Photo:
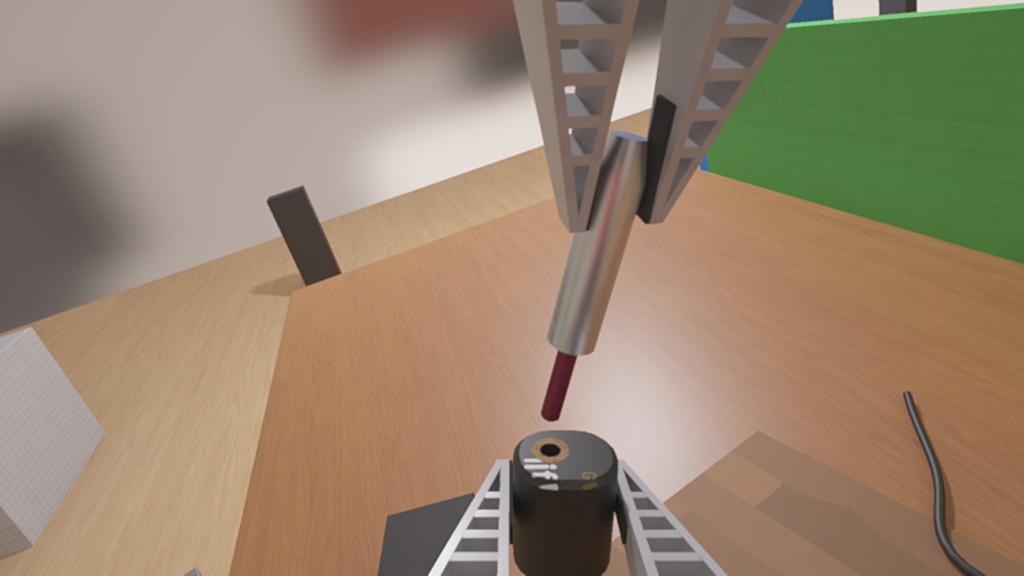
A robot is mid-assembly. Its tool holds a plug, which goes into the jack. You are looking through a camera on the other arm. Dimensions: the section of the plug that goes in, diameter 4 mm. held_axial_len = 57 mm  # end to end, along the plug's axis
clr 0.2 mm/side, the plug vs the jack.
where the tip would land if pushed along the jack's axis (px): x=548, y=447
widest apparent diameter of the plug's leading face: 14 px
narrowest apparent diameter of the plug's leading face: 8 px
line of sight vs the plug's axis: 54°
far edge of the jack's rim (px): x=550, y=443
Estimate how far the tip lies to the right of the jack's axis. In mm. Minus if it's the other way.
-0.4
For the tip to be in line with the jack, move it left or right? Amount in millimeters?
right, 0.4 mm
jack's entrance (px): x=550, y=450
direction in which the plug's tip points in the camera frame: [-0.20, 0.88, 0.43]
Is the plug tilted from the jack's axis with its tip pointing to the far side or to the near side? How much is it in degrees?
0°
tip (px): x=549, y=417
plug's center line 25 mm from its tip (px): x=579, y=309
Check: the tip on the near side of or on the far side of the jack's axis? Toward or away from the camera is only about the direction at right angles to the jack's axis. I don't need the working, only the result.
far side
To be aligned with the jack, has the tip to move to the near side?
yes
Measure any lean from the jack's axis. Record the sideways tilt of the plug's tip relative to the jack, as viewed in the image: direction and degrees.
Left, 11°
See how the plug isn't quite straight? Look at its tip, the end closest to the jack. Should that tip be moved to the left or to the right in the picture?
Right
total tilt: 11°
